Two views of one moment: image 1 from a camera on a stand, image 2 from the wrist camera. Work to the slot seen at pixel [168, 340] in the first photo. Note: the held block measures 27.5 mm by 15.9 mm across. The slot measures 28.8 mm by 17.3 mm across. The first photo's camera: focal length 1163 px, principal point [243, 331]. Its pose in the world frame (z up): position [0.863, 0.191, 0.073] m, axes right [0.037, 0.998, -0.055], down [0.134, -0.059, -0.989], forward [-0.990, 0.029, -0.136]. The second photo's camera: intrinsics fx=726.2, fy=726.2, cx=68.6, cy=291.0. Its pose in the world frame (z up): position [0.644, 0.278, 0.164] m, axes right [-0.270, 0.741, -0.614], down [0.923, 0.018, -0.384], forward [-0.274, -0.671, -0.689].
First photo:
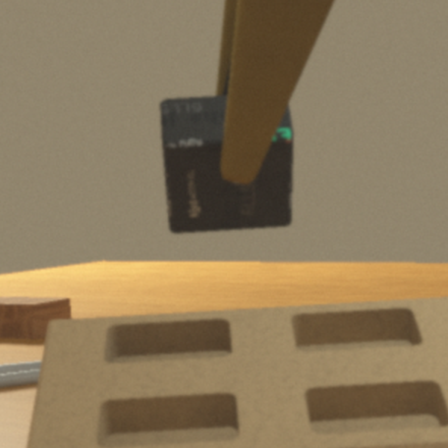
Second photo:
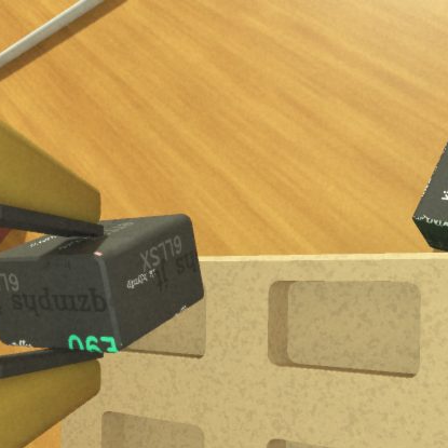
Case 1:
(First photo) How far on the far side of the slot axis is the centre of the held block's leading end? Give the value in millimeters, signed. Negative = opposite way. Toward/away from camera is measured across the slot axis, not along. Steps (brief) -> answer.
The first photo: leading end at [228, 207], slot at [168, 340]
The second photo: leading end at [136, 259], slot at [151, 317]
Let g be the gap along the axis, d the offset away from the first photo's camera, and s the offset to the right in the first photo
s ≈ 15.6 mm
In the first photo it looks 28.8 mm out along the axis: 0.86 g + 0.51 d - 0.02 s = 28.8
In the second photo it looks -11.0 mm across the axis (down is positive): -1.0 d + 0.08 s = -11.0
Solving: g = 26.6 mm, d = 12.2 mm
Answer: 12.2

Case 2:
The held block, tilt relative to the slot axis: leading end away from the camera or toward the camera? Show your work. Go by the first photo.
If it were straight, the held block would be seen about 65° from end-on
It's seen about 47° from end-on
Its back end leans 65 - 47 = 18° toward the camera, so its leading end points away from the camera
Answer: Away
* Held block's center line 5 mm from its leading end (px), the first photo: [228, 191]
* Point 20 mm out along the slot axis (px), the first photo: [162, 262]
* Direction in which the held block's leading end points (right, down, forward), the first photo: [0.01, 0.66, 0.75]
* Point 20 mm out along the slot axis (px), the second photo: [94, 320]
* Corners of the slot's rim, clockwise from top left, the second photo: [102, 279], [206, 279], [205, 360], [102, 350]
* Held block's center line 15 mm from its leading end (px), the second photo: [86, 283]
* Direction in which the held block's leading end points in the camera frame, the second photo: [0.64, -0.31, 0.70]
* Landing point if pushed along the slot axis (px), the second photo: [211, 262]
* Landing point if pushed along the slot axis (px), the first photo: [233, 309]

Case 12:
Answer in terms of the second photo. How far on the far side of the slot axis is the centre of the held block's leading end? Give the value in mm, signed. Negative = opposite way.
-15.8

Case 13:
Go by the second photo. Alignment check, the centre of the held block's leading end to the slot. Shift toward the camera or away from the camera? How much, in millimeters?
15.8 mm away
